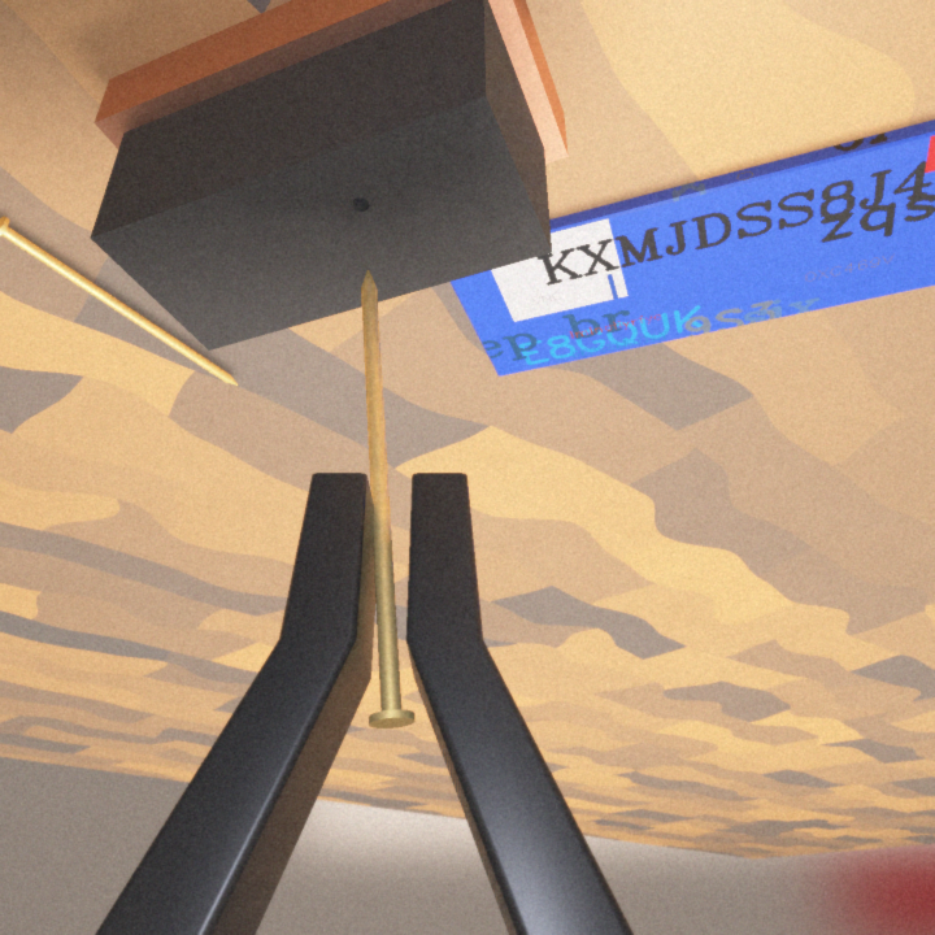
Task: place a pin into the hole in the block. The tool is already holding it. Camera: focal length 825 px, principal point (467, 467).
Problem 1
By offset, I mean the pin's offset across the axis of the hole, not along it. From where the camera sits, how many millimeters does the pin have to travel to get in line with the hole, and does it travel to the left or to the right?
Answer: 2 mm, to the left

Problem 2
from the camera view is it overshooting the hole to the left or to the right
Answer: to the right

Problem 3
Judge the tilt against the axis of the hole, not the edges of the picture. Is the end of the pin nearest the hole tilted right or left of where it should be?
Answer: left

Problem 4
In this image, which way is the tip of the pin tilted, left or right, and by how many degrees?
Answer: Left, 6 degrees

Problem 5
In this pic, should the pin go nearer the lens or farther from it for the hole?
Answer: Nearer
